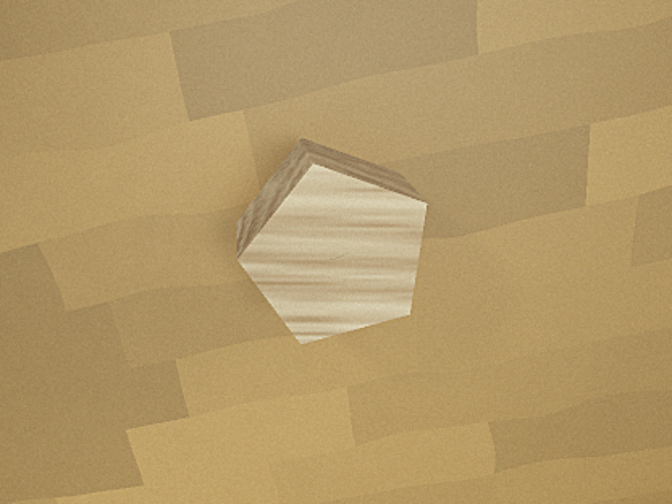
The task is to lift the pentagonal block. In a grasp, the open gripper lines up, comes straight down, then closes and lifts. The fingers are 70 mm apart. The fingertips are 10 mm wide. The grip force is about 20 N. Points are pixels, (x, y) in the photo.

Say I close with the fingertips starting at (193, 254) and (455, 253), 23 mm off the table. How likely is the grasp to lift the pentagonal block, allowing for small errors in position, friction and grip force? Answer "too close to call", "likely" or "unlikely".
likely
